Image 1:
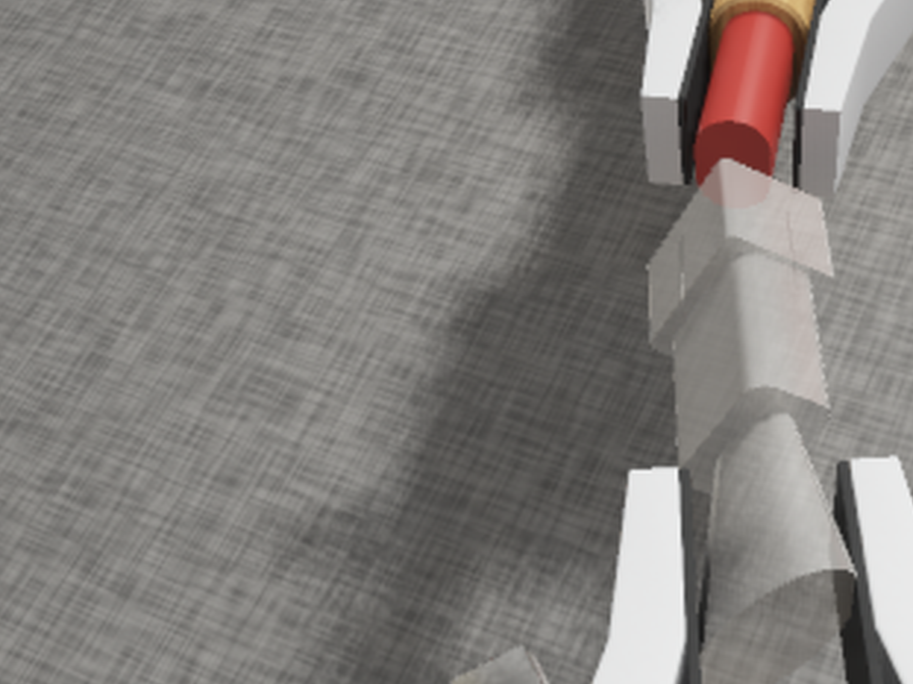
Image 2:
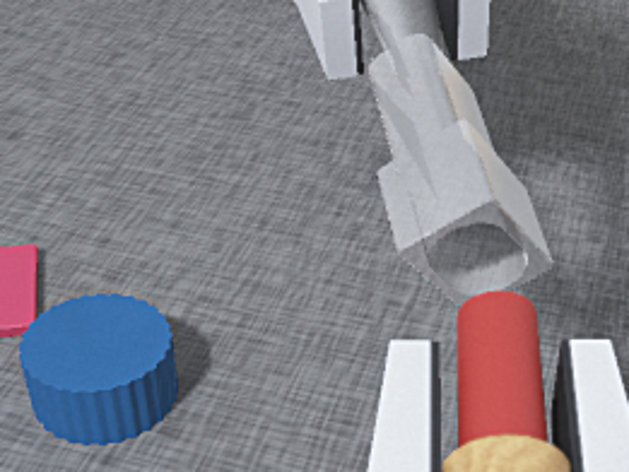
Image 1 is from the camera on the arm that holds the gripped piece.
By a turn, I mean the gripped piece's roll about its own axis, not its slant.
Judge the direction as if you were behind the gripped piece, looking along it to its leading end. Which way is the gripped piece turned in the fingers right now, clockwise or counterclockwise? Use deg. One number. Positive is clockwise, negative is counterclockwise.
31

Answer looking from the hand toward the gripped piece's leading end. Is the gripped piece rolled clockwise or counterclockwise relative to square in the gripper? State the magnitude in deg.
31 deg clockwise
